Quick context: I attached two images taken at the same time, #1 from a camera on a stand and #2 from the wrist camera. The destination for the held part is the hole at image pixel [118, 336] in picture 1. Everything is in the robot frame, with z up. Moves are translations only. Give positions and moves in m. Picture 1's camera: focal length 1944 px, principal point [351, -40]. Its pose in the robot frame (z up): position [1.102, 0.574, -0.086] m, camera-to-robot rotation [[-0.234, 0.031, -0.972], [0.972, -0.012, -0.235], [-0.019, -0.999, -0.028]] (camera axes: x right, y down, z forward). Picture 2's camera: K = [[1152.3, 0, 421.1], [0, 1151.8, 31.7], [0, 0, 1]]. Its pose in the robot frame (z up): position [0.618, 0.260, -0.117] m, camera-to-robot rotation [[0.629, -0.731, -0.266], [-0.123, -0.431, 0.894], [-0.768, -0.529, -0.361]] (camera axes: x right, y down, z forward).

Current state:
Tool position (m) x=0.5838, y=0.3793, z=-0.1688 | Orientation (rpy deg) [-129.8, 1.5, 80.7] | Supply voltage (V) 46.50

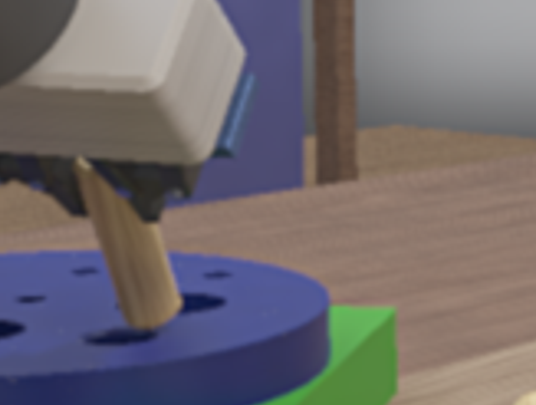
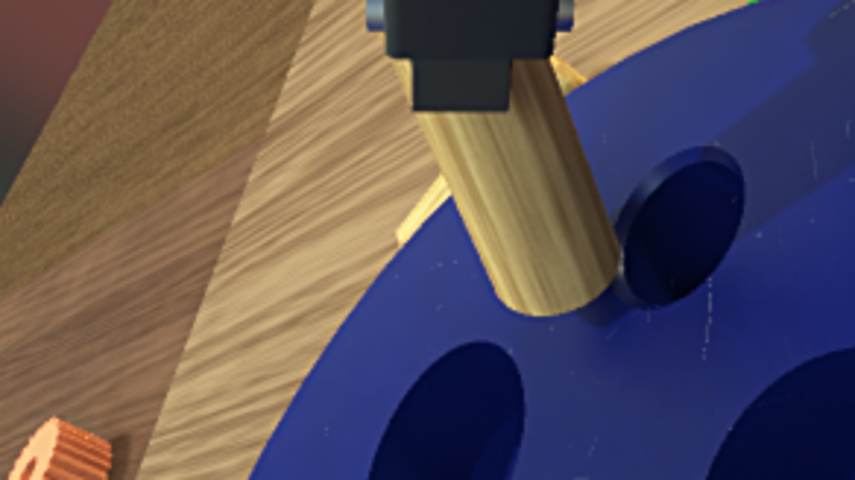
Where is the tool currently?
x=0.5838, y=0.3793, z=-0.1688

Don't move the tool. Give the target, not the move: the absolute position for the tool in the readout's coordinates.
x=0.5838, y=0.3793, z=-0.1688
